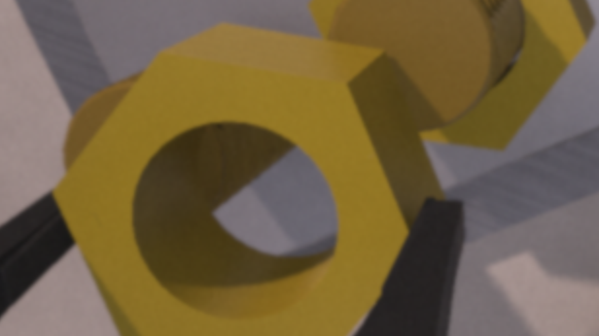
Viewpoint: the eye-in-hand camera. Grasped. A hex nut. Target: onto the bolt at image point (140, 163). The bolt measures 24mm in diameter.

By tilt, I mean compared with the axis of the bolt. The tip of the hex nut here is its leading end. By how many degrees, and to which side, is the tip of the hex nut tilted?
2.0° to the left
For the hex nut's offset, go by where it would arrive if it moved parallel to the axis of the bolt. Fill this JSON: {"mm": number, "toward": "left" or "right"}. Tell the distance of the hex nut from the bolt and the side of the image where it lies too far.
{"mm": 21.3, "toward": "right"}
